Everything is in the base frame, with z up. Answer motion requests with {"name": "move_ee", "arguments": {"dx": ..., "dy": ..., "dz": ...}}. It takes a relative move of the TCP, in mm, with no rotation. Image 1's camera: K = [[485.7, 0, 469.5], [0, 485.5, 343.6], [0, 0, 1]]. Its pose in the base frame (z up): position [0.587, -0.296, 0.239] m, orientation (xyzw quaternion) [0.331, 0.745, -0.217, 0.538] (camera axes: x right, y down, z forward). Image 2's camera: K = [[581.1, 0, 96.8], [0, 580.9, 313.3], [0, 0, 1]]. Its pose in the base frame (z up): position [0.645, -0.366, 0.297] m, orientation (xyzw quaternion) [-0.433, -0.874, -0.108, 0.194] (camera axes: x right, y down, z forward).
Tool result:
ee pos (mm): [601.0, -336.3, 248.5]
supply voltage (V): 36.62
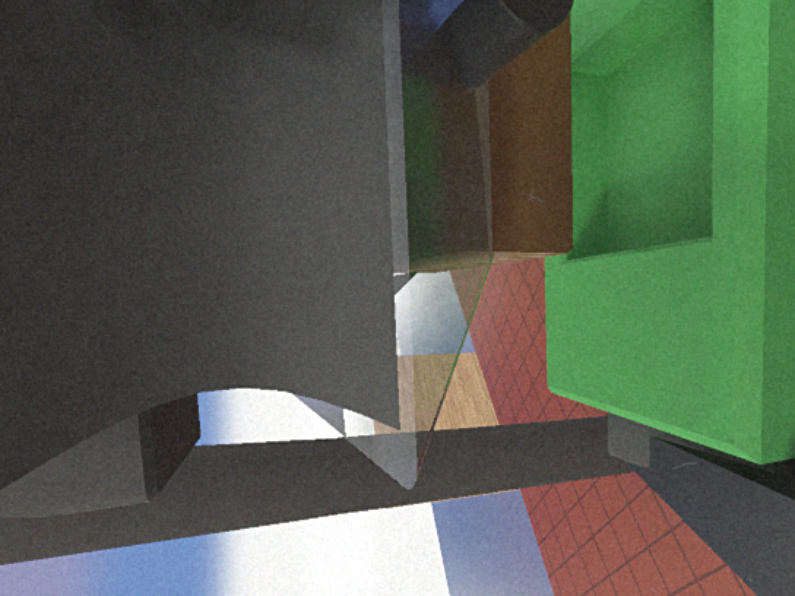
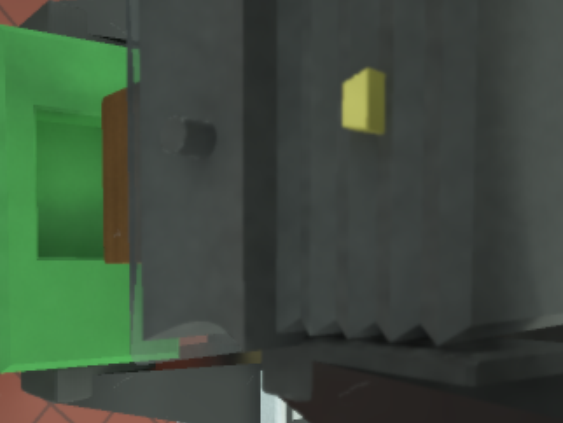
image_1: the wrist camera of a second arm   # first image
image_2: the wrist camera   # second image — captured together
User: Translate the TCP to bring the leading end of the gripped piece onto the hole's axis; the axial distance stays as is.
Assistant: {"name": "move_ee", "arguments": {"dx": -0.6, "dy": -2.8, "dz": 0.1}}
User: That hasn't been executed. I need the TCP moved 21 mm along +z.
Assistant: {"name": "move_ee", "arguments": {"dx": 0.0, "dy": 0.0, "dz": 21.0}}
